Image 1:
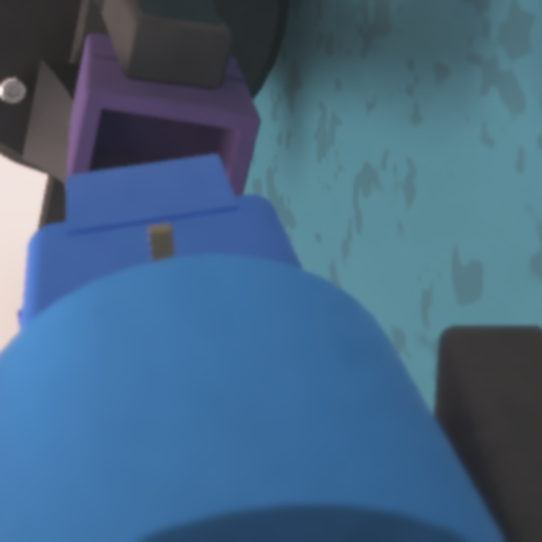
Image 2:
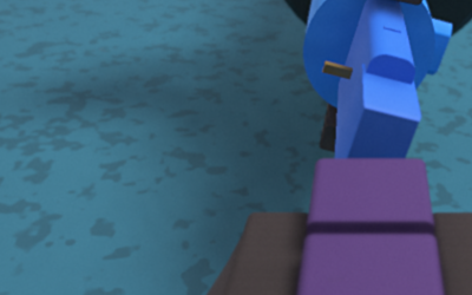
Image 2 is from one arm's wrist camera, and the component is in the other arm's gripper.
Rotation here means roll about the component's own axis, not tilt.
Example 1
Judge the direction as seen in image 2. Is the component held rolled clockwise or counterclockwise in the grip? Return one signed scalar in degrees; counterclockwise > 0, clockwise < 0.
-4.5
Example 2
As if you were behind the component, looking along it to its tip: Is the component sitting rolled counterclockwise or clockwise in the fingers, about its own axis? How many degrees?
4.5° counterclockwise
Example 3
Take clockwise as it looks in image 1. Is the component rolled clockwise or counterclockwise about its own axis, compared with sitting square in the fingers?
Counterclockwise
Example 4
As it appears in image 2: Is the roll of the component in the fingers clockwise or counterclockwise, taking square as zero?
Clockwise
